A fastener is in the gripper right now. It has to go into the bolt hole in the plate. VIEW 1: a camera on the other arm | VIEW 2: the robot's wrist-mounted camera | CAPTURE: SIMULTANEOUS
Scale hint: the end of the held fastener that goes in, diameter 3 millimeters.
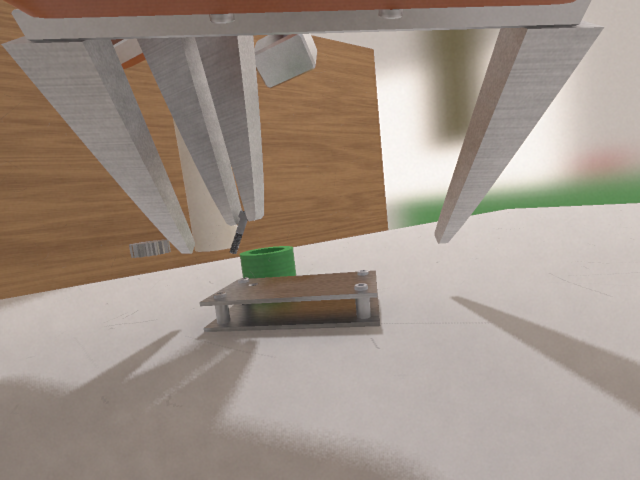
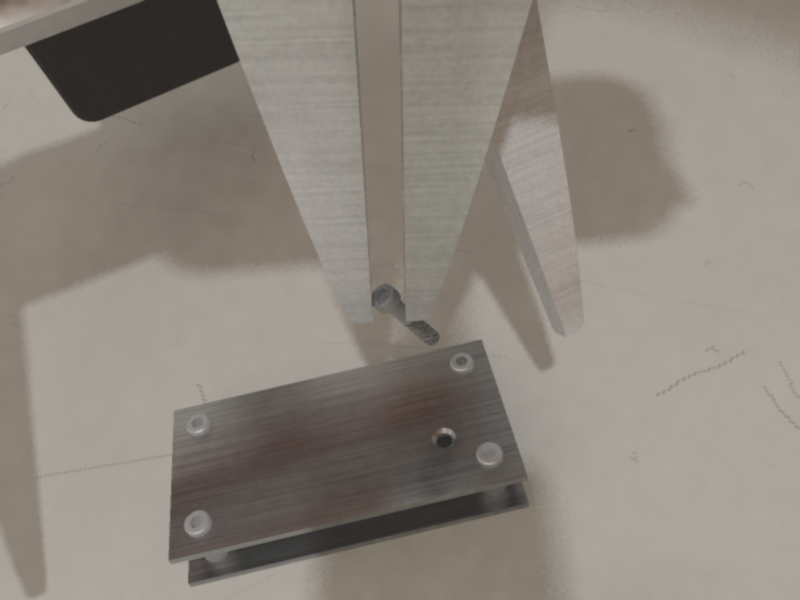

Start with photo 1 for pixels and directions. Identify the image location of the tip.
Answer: (232, 252)
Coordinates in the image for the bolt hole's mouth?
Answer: (253, 284)
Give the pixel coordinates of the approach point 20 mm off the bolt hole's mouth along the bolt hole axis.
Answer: (247, 238)
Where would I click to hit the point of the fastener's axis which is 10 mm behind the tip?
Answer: (240, 229)
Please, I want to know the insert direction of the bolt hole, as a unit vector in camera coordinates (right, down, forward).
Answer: [0.11, 0.99, 0.11]
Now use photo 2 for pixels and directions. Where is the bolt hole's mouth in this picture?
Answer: (443, 438)
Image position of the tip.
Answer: (433, 339)
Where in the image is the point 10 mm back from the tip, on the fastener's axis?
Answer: (403, 313)
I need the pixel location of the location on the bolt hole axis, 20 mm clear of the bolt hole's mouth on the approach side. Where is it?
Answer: (431, 374)
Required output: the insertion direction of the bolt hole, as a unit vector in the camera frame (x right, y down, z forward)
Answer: [0.14, 0.67, 0.73]
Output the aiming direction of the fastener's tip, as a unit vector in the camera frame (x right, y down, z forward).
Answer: [0.55, 0.47, 0.69]
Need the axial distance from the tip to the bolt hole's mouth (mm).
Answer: 16.0
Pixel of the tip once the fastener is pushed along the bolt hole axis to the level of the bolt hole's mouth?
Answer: (442, 390)
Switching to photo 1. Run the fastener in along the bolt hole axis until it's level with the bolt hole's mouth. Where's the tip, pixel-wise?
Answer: (238, 292)
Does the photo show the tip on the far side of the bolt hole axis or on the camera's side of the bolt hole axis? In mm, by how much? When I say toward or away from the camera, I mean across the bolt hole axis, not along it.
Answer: 8.9 mm to the camera's side
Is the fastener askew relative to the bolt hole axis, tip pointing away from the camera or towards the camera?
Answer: away
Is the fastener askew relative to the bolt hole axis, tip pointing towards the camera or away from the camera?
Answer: away
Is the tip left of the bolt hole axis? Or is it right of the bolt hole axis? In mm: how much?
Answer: 6.5 mm left
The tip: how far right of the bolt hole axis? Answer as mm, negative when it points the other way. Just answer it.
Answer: -6.5
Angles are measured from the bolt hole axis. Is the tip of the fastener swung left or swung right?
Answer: It's swung left.
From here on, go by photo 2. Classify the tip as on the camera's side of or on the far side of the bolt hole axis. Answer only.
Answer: far side
